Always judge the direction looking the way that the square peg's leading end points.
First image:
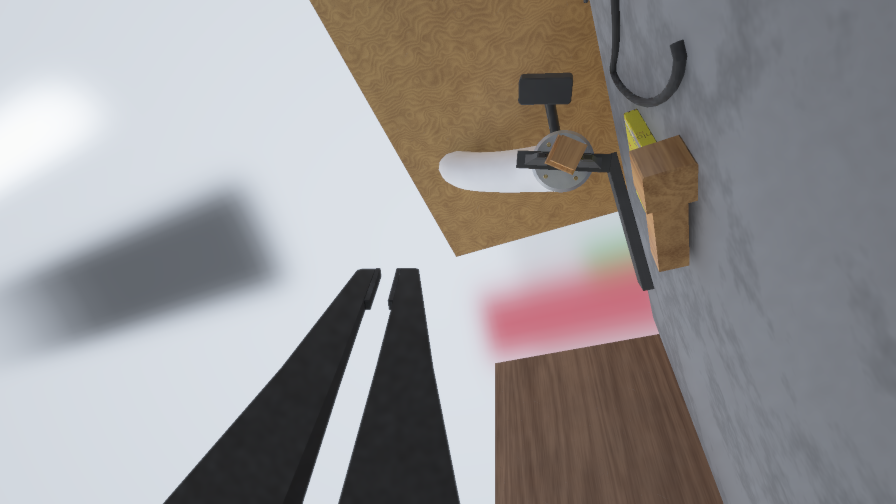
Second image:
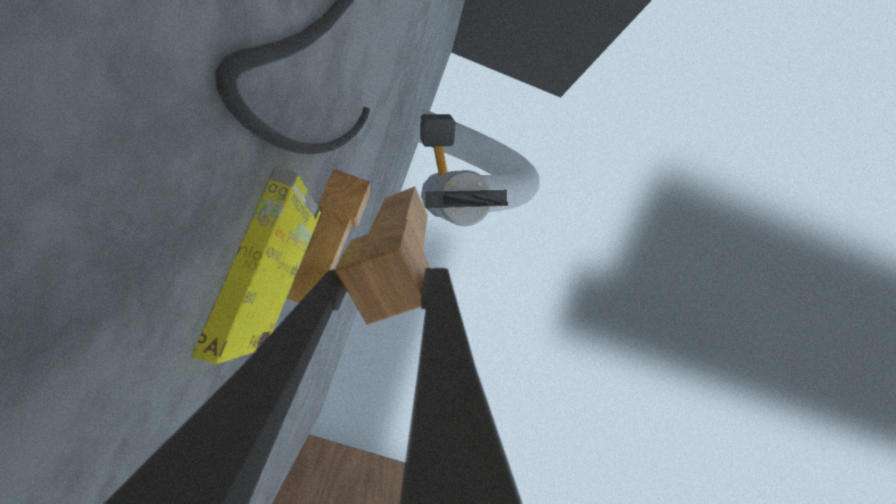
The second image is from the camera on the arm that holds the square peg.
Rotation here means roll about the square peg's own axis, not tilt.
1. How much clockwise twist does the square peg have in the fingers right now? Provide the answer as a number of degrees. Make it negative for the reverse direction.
-19.9
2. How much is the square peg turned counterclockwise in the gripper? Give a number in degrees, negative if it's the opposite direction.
19.9
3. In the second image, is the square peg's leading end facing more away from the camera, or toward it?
Away
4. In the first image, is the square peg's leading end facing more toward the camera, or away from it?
Toward
